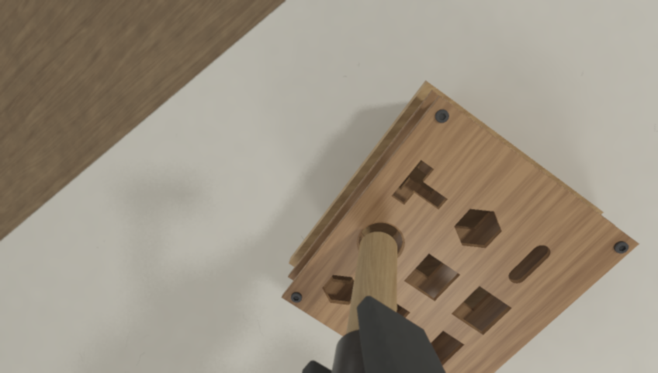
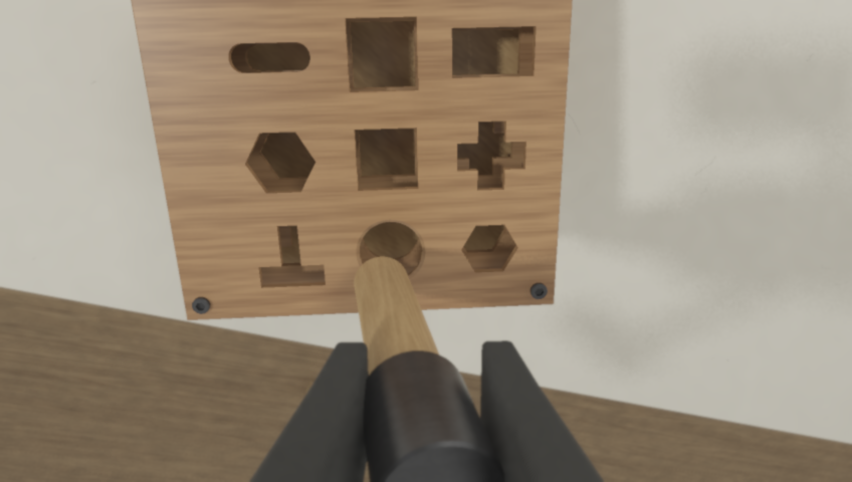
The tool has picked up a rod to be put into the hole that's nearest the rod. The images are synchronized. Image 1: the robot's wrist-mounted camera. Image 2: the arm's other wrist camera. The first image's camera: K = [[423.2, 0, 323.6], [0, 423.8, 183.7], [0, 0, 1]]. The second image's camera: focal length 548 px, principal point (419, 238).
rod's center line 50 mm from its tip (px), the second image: (407, 378)
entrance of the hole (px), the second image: (390, 252)
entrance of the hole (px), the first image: (380, 243)
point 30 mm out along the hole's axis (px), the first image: (383, 280)
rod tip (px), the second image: (381, 281)
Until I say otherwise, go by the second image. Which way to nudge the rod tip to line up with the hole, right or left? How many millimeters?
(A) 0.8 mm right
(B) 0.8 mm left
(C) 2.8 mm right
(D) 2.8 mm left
C
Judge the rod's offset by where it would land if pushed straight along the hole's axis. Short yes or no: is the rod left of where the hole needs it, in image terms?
Yes
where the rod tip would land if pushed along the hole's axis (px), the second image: (381, 265)
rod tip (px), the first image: (378, 247)
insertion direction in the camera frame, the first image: [0.09, -0.34, 0.94]
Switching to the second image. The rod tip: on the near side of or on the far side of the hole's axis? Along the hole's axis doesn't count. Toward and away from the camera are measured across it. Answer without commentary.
far side
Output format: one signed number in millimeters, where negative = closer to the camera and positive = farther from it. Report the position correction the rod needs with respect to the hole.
-4.1
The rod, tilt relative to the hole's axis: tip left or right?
left
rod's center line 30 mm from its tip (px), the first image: (374, 295)
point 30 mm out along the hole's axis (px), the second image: (391, 293)
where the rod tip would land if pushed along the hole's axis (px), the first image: (377, 233)
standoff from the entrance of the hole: 13.2 mm
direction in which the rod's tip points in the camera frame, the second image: [-0.17, -0.31, 0.93]
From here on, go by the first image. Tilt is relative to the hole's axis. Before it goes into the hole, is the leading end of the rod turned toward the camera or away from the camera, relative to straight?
toward
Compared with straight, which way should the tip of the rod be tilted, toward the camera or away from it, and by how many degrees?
Away from the camera, 5°
